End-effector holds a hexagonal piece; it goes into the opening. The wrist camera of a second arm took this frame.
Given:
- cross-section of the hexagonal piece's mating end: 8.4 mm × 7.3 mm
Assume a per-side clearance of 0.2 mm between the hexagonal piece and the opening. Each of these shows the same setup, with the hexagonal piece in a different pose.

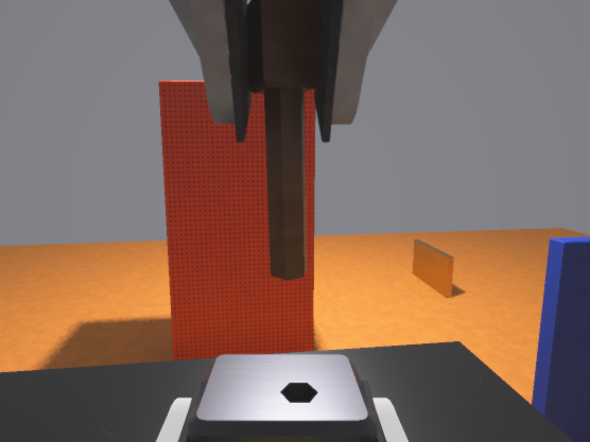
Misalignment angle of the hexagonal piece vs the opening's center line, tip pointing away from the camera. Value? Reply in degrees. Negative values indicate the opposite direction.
6

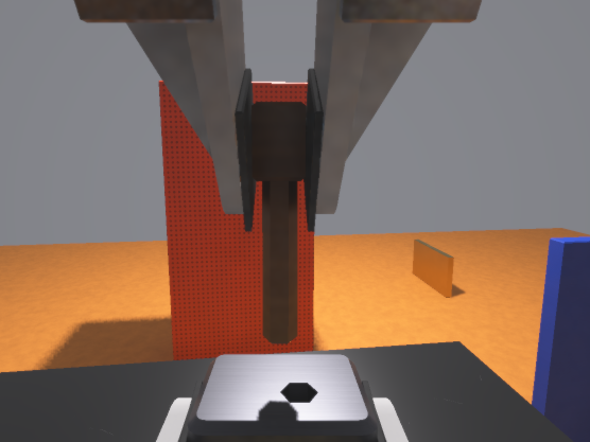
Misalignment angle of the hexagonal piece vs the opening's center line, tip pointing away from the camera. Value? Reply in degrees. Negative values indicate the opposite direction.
0

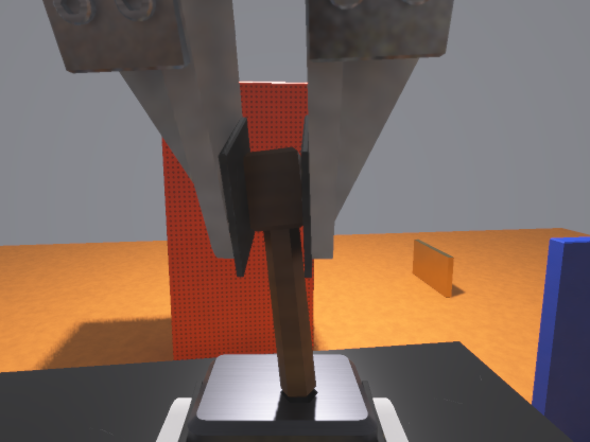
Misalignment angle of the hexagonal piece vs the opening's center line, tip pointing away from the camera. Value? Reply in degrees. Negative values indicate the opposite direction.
-2

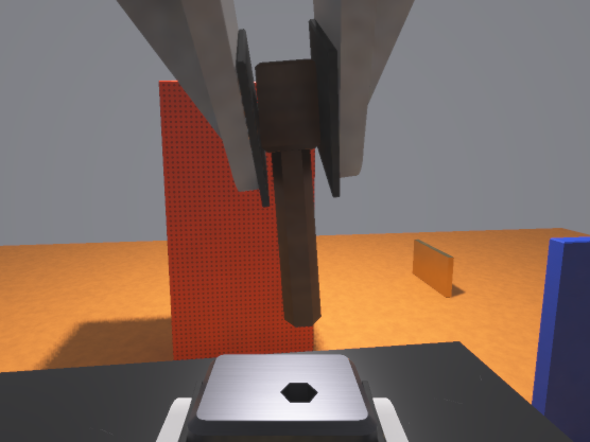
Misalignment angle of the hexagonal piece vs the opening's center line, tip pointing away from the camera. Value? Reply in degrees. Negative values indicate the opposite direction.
3

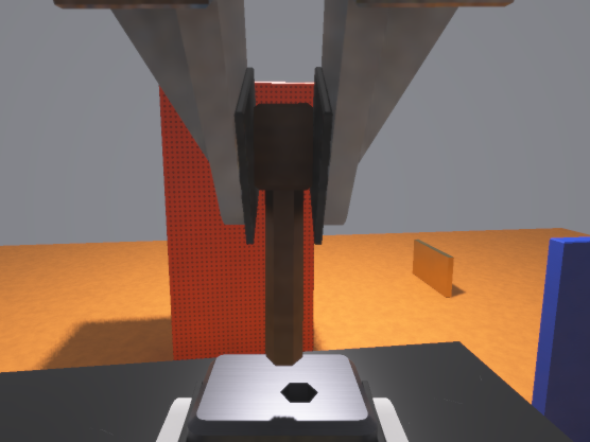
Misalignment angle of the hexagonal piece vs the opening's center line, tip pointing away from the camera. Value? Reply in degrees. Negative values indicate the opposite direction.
0

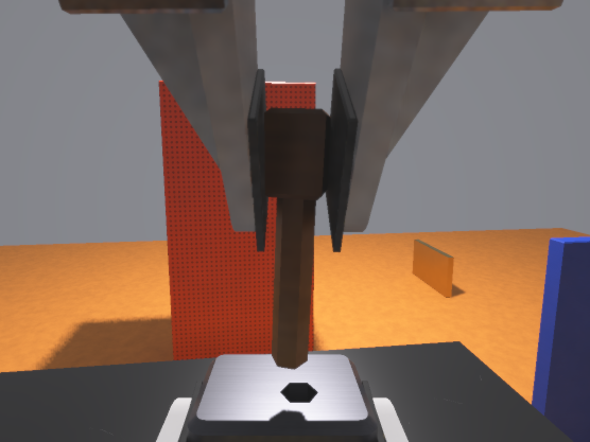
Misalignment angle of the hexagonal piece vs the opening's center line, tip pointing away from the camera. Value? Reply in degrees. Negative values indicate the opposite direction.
6
